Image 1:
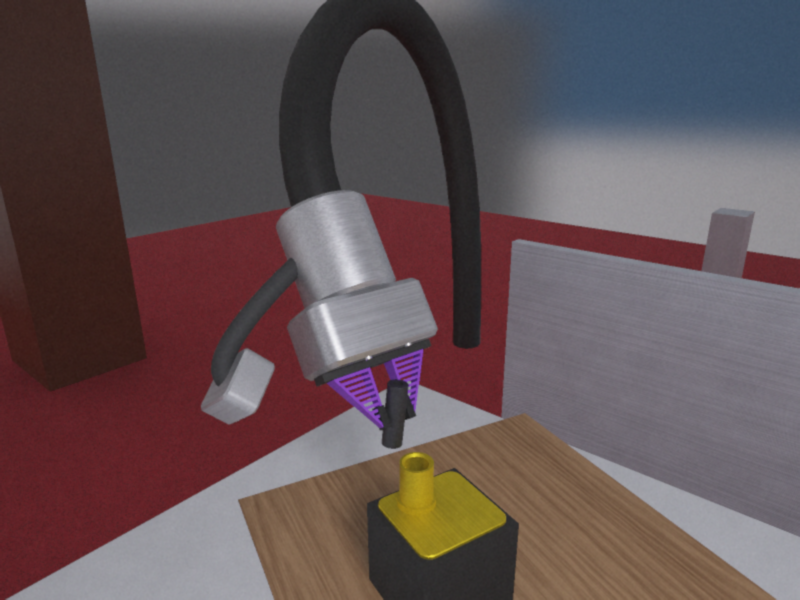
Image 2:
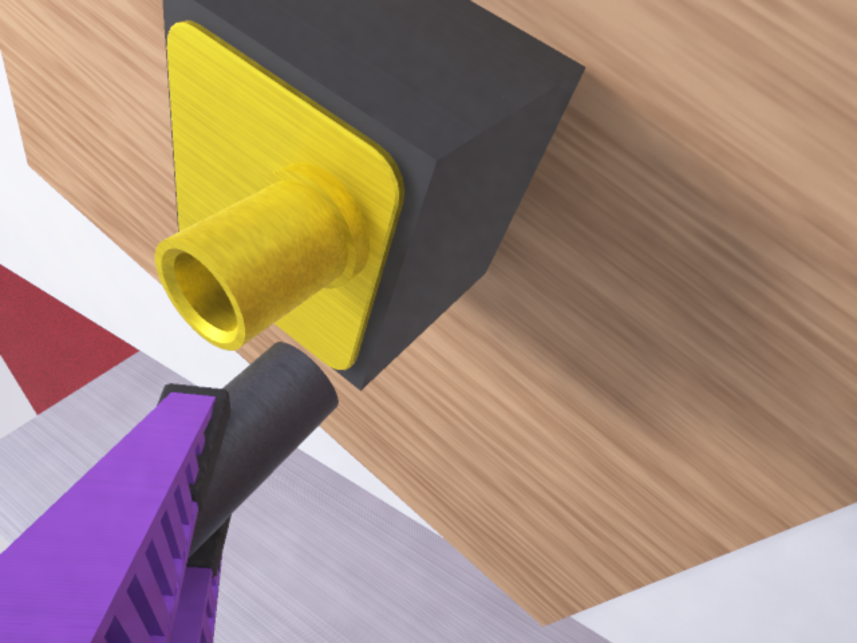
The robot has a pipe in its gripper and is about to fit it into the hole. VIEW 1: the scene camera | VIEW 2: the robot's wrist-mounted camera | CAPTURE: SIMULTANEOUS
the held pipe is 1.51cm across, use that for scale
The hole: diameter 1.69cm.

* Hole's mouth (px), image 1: [416, 462]
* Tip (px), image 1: [391, 443]
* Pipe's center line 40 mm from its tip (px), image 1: [397, 392]
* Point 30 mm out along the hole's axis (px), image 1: [416, 424]
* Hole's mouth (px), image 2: [199, 297]
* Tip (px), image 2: [304, 376]
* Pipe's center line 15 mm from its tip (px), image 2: [236, 439]
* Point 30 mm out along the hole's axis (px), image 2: [38, 395]
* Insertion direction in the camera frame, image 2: [0.56, -0.52, 0.64]
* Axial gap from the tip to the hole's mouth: 1.1 mm
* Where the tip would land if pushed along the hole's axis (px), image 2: [309, 373]
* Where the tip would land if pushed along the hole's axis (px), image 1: [391, 444]

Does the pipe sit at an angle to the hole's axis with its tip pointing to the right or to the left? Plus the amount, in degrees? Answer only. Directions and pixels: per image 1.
Left, 5.9 deg

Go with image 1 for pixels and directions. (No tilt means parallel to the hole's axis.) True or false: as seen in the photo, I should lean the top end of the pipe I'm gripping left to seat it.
True

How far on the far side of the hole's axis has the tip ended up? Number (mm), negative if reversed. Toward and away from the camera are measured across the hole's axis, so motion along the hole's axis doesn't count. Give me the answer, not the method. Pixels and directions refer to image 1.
20.8

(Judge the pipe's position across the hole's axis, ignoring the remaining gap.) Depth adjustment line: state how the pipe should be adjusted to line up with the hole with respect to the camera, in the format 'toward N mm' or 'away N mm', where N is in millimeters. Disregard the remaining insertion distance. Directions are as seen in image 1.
toward 20.8 mm

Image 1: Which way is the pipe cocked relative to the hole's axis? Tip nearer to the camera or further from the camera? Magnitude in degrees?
Nearer, 4.0 deg

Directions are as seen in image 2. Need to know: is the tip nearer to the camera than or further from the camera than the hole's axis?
Nearer

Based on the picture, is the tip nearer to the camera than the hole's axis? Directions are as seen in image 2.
Yes

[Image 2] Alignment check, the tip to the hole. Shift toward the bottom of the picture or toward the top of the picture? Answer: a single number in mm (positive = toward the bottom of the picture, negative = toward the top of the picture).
-21.9
